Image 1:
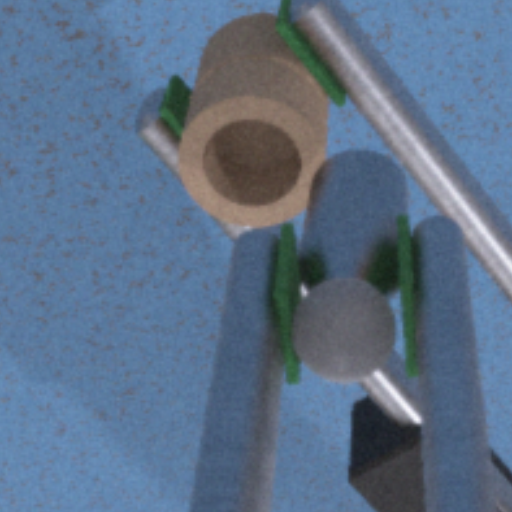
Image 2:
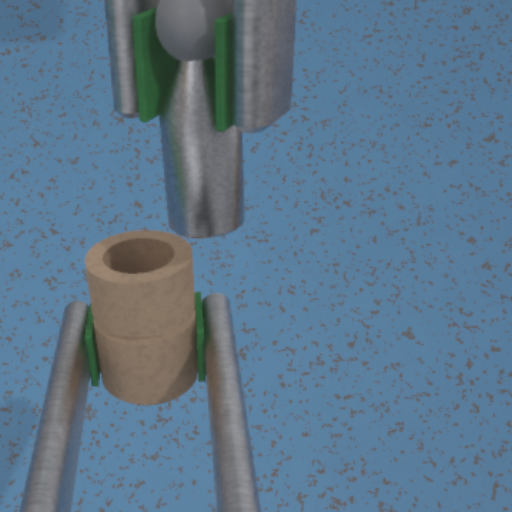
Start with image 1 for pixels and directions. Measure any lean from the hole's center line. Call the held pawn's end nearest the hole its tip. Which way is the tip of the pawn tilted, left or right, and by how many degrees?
Right, 3 degrees
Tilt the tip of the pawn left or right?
Left
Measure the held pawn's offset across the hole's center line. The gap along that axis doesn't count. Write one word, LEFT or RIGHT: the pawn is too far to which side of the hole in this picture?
RIGHT
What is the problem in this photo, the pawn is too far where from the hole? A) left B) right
B
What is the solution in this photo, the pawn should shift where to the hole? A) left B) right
A
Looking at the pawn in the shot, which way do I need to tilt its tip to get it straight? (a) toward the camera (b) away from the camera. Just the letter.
a
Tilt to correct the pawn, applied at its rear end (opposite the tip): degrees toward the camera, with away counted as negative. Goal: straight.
-2°
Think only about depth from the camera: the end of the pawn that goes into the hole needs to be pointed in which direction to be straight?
Toward the camera
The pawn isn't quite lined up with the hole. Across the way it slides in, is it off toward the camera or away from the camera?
toward
